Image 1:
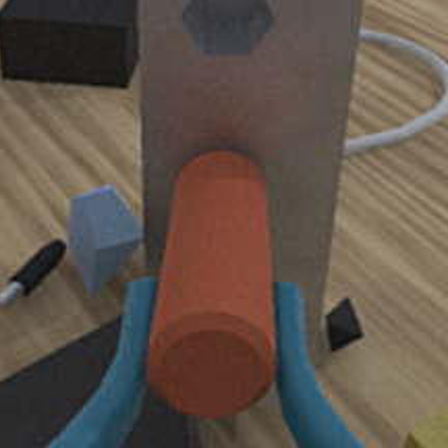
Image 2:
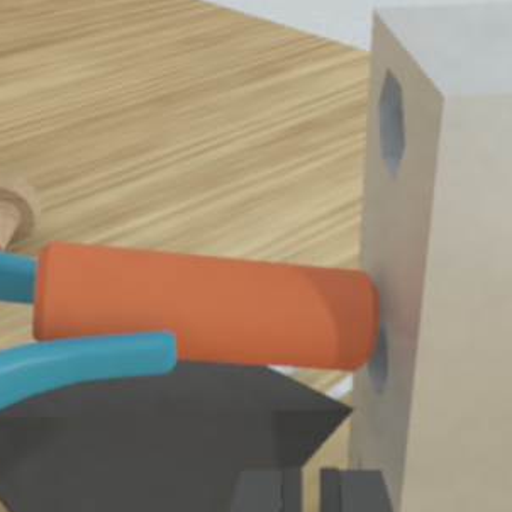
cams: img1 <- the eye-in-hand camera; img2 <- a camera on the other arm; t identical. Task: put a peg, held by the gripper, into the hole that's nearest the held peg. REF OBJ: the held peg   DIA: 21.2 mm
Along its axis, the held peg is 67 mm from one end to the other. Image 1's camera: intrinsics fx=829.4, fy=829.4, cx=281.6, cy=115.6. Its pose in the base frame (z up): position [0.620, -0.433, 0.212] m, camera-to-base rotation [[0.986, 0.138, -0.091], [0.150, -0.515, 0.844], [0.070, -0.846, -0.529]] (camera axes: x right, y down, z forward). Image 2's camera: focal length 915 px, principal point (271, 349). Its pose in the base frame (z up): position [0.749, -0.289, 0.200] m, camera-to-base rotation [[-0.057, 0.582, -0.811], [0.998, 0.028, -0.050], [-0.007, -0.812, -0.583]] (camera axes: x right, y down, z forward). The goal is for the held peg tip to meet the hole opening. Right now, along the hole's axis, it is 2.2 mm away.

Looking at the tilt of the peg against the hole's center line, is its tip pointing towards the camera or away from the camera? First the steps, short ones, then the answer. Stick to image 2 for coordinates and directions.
If it were straight, the peg would be seen about 78° from end-on
It's seen about 72° from end-on
Its back end leans 78 - 72 = 6° towards the camera, so its tip points away from the camera
So: Away
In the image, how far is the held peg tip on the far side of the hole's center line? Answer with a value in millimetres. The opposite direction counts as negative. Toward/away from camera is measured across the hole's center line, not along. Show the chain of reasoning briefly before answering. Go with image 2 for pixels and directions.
Image 2: tip at (366, 321), hole at (375, 343)
Image 1: tip at (221, 188), hole at (220, 202)
Let g be the gap along the axis, d the offset away from image 2's camera, and s the offset downward in image 2
s ≈ -4.7 mm
In image 2 it looks 1.4 mm out along the axis: 0.98 g + 0.22 d = 1.4
In image 1 it looks 0.1 mm across the axis (right is positive): -0.82 d + 0.58 s = 0.1
Solving: g = 2.2 mm, d = -3.4 mm
So: -3.4
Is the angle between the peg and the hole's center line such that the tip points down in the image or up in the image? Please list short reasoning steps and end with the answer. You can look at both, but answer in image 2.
Tip at (366, 321)
50 mm back along its center line: (124, 301)
If it were straight, that would be at (124, 341)
The difference has a component of 39.4 px up in the image
At about 5.0 px/mm, that's 39.4 / 5.0 = 7.9 mm
Its back end leans asin(7.9 / 50) = 9° that way, so its tip points down in the image
So: Down
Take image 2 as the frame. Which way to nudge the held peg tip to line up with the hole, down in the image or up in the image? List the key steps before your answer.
Tip at (366, 321), hole at (375, 343)
Gap along the axis ≈ 2.2 mm
Pushed straight in, it lands at (376, 321)
Its miss has a component of 22.3 px up in the image
Scale that way ≈ 4.75 px/mm
Offset = 22.3 / 4.75 = 4.7 mm
So: Down
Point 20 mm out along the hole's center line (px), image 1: (218, 258)
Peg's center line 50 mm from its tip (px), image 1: (214, 313)
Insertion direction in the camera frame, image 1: [-0.04, -0.53, 0.85]
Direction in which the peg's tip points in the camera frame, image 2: [0.98, 0.07, 0.20]
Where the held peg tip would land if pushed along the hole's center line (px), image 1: (221, 182)
